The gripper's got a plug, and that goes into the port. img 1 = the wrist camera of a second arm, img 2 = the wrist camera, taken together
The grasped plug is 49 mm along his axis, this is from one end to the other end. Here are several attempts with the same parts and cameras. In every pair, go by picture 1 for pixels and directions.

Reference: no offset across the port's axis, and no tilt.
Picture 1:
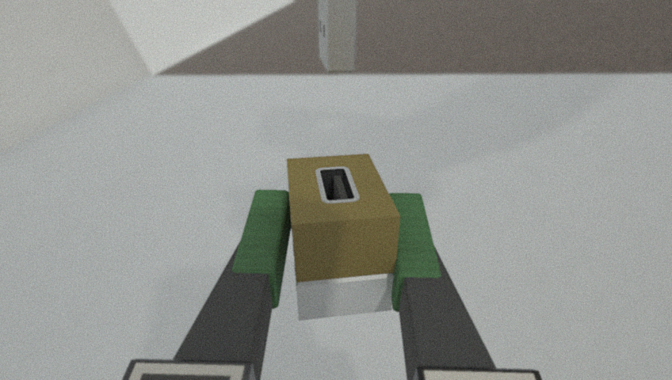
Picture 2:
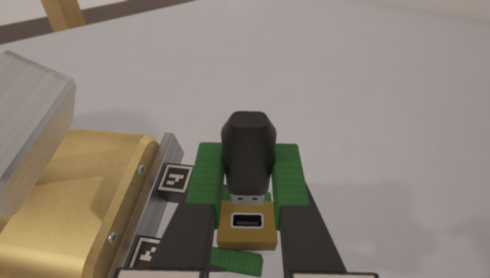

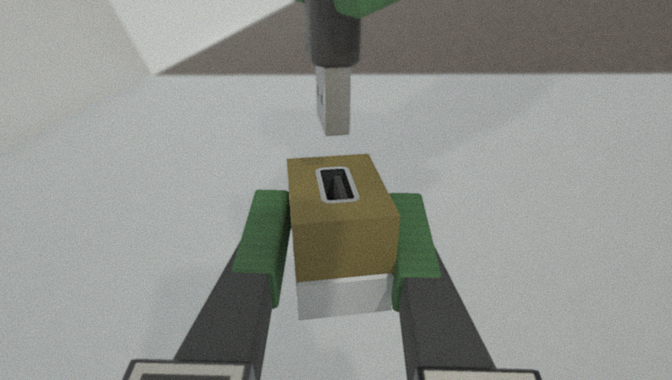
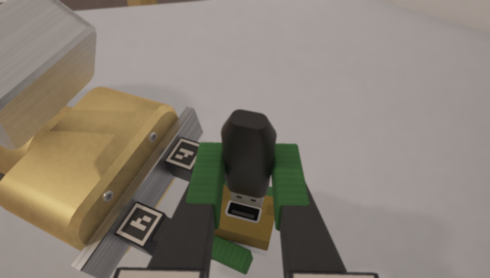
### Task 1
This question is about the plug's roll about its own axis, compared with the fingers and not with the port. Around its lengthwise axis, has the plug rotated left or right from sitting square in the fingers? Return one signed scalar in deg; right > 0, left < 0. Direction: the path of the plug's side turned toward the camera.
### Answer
-13.0

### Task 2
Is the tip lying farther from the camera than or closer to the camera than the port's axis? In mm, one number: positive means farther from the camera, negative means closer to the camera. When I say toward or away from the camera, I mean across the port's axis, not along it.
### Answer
1.4

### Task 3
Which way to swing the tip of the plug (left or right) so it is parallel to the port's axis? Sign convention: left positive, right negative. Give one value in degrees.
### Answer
0.0

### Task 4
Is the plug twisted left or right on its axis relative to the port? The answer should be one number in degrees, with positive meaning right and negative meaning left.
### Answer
1.1

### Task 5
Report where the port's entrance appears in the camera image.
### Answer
(336,183)

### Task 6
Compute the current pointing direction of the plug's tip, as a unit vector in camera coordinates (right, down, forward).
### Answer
[0.00, 0.87, 0.50]

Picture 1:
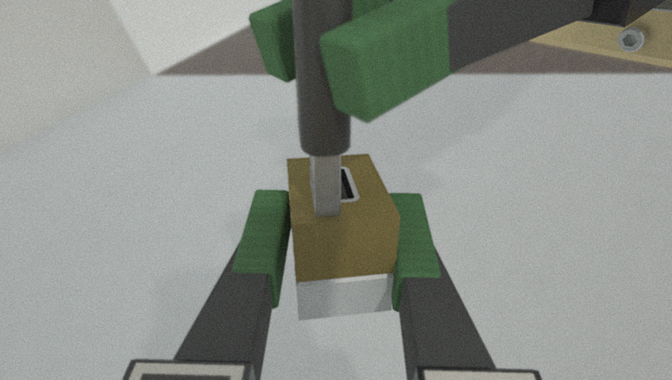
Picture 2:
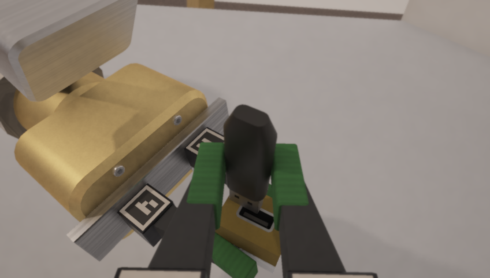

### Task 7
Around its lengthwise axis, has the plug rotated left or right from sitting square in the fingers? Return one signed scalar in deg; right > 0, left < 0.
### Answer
-27.3

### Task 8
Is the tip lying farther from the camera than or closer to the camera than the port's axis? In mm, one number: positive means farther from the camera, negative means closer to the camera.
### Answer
-6.4

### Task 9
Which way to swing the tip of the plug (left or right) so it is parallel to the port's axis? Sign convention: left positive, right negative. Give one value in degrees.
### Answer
0.0

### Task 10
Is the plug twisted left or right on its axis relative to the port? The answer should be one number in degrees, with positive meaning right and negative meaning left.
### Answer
-1.1

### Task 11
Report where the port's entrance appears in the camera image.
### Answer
(336,183)

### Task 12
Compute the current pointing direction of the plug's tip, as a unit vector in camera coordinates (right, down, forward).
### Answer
[0.00, 0.87, 0.50]
